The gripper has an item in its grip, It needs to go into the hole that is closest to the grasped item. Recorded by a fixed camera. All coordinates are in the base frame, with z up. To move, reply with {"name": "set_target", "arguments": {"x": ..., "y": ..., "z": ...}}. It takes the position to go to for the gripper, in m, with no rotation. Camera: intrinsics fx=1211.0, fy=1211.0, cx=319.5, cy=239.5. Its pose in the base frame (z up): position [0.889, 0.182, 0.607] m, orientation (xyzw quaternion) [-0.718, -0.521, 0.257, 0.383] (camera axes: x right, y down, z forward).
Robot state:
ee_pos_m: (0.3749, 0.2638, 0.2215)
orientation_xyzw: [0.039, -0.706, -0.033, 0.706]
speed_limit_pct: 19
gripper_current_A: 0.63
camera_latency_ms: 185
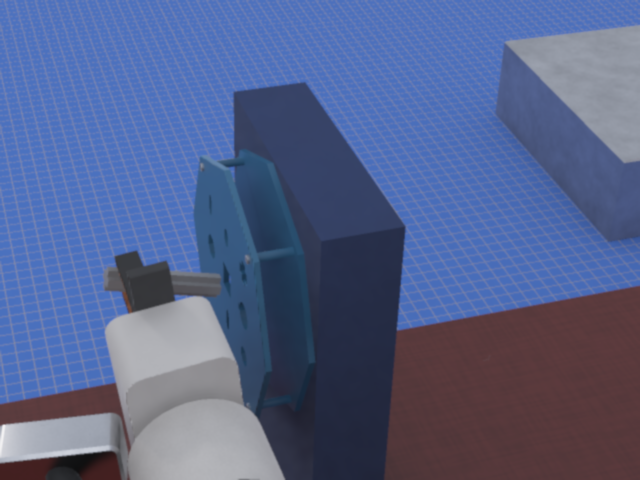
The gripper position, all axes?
(0.3749, 0.2638, 0.2215)
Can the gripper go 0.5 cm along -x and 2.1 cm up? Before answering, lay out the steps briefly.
Now at (0.3749, 0.2638, 0.2215)
Move by (-0.0050, 0.0000, 0.0210)
x: 0.3749 - 0.0050 = 0.3699
y: 0.2638 + 0.0000 = 0.2638
z: 0.2215 + 0.0210 = 0.2425
So: {"name": "set_target", "arguments": {"x": 0.3699, "y": 0.2638, "z": 0.2425}}
